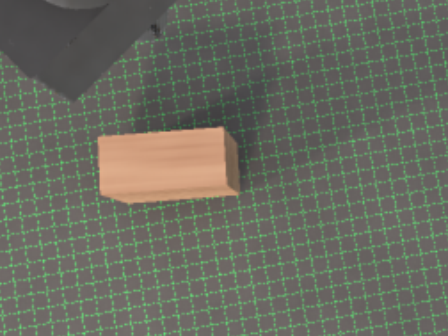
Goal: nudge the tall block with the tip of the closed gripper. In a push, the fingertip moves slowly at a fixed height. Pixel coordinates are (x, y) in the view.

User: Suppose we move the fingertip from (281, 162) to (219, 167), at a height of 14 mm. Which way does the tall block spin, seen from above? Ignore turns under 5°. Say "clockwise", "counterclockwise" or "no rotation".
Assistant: no rotation
